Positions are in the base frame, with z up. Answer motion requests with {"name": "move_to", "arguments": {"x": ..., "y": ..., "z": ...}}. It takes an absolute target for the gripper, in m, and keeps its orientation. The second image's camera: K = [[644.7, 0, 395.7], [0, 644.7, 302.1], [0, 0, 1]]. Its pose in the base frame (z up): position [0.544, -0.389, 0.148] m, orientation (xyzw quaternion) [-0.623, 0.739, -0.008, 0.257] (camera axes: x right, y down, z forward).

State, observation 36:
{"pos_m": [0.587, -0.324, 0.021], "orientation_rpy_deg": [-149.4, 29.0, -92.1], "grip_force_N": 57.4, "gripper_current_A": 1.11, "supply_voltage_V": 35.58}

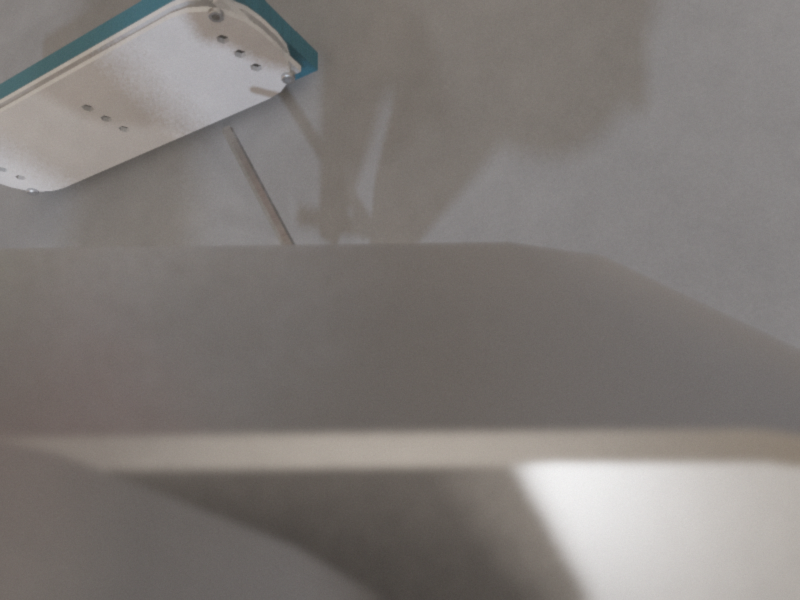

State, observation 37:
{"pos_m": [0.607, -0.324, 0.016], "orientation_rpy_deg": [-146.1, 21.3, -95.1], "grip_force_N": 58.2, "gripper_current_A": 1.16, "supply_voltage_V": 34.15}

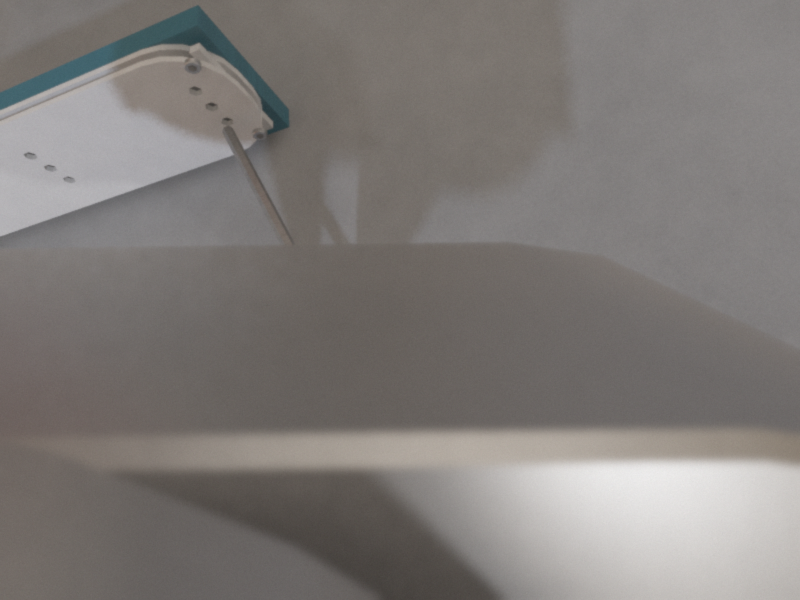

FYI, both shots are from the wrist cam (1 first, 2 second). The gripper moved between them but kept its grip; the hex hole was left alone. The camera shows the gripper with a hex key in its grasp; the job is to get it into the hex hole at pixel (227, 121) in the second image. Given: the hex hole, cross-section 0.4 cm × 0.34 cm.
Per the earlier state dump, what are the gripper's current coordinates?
[0.607, -0.324, 0.016]
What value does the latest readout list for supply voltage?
34.15 V
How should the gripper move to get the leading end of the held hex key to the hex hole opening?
{"name": "move_to", "arguments": {"x": 0.610, "y": -0.324, "z": 0.016}}
